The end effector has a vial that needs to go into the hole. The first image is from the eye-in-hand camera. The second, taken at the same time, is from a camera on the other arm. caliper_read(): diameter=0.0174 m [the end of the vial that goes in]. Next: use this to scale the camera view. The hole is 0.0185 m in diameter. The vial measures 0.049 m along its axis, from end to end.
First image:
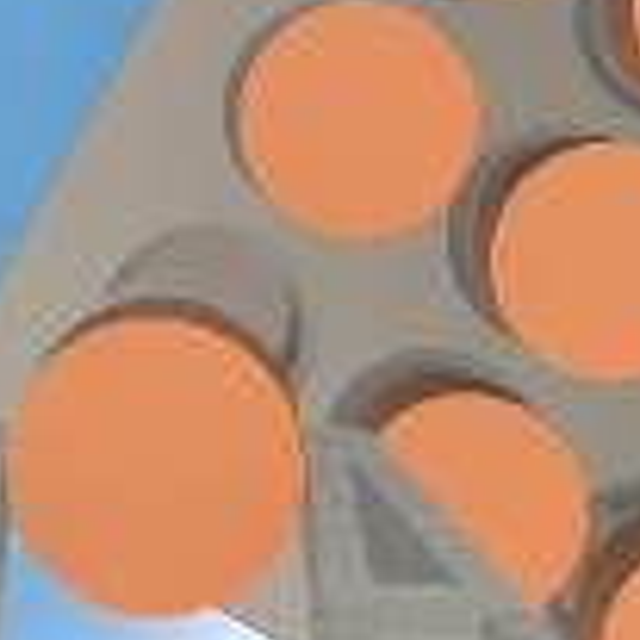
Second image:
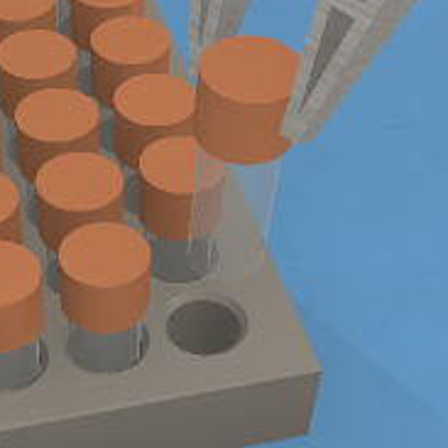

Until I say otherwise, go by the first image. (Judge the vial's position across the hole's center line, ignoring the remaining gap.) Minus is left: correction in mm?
3.8 mm
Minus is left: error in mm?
-3.8 mm
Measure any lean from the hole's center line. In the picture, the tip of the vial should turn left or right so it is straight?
left
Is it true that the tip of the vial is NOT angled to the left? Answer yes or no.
yes
